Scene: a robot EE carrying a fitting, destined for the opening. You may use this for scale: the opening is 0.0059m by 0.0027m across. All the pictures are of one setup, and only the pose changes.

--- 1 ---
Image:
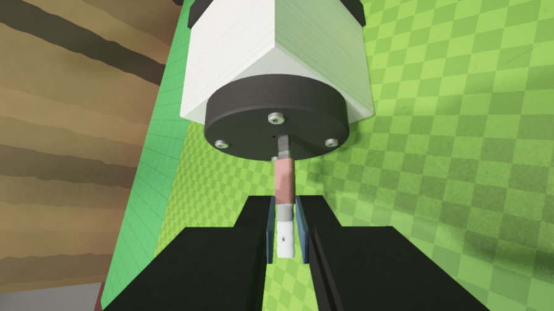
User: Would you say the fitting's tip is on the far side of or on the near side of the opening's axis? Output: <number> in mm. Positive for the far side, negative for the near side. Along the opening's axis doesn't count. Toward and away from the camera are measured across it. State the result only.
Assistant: -2.7
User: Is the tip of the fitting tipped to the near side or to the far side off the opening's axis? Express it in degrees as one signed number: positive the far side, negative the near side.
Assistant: 0
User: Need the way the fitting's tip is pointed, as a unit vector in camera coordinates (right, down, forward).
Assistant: [0.00, -0.95, 0.31]
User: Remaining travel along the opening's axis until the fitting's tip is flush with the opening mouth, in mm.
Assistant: 1.4 mm

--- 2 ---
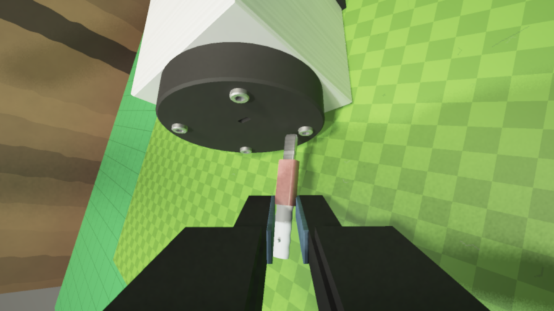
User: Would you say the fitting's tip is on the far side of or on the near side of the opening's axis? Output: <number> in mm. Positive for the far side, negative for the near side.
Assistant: 8.3
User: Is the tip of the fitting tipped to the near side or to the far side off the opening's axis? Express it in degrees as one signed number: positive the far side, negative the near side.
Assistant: -7
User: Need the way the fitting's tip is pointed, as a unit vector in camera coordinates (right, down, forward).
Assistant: [0.10, -0.97, 0.20]
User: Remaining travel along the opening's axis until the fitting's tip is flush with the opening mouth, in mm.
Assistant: 2.9 mm

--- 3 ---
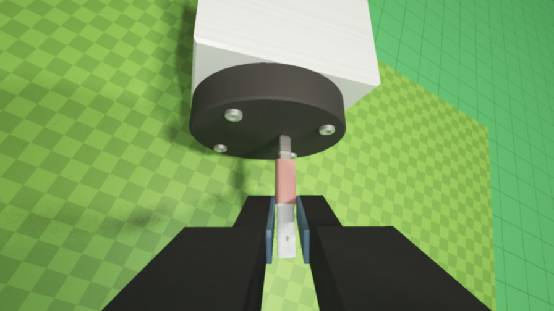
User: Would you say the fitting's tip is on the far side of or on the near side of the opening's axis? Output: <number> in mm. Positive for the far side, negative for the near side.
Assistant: 0.0
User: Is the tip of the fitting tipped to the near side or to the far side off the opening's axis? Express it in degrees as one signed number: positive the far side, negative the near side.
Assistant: 0
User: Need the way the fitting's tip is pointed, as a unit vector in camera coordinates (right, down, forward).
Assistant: [0.00, -0.95, 0.31]
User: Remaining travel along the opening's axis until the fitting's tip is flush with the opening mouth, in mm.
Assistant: 0.2 mm
